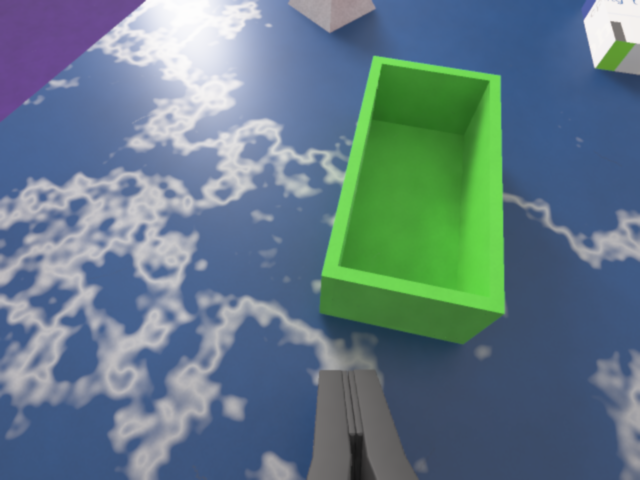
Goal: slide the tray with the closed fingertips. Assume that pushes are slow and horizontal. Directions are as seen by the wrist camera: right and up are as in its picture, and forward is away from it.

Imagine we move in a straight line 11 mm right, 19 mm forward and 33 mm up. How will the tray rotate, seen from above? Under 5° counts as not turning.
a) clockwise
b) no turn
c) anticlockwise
b
